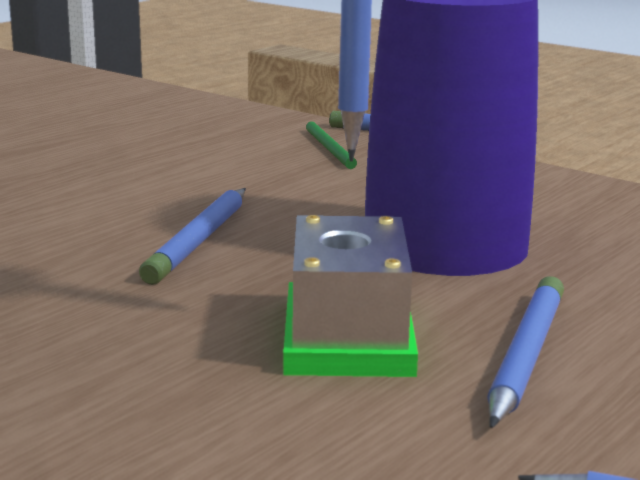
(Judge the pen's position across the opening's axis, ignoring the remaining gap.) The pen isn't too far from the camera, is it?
Yes, it is.

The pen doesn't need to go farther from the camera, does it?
No, it doesn't.

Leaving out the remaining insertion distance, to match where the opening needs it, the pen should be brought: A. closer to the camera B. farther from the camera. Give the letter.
A

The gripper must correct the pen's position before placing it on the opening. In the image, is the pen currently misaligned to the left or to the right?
To the right

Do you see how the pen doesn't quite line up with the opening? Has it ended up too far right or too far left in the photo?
It's ended up too far right.

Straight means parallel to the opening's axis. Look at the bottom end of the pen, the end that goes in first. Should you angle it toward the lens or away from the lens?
away

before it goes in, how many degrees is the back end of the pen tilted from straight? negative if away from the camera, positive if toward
-2°

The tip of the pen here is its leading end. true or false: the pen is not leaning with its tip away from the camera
true
